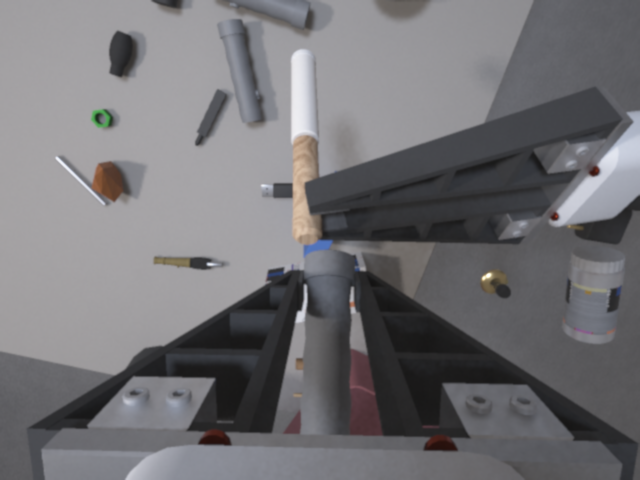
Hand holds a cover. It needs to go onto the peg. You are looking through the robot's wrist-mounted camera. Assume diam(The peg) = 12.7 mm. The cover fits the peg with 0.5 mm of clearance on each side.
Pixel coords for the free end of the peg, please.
[307, 239]
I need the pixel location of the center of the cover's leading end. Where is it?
[329, 258]
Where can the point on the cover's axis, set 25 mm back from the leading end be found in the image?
[328, 313]
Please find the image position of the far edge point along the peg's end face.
[307, 244]
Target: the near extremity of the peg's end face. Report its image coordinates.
[307, 234]
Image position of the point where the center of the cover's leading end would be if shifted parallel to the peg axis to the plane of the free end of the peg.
[329, 252]
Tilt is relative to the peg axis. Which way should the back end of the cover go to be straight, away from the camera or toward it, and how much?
Toward the camera, 9 degrees.
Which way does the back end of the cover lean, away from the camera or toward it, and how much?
Away from the camera, 9 degrees.
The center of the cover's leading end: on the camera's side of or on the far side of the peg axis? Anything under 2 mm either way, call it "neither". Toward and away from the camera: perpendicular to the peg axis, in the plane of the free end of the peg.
far side
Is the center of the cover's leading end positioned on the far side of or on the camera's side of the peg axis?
far side
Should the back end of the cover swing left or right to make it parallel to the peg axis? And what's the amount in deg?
4 degrees right
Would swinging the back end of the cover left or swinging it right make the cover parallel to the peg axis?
right
